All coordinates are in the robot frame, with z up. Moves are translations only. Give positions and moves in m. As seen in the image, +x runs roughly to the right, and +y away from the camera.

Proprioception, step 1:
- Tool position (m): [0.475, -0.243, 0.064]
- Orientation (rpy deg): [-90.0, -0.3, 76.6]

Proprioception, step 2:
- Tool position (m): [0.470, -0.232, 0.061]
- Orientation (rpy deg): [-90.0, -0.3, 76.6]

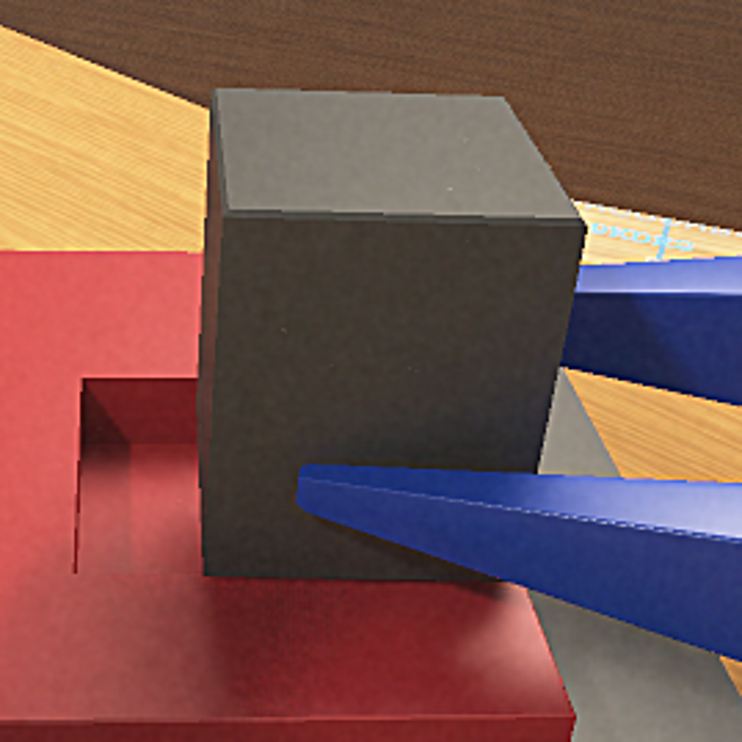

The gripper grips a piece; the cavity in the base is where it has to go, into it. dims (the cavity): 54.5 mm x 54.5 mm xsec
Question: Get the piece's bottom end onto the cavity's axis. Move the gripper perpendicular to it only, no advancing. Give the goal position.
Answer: [0.454, -0.225, 0.061]
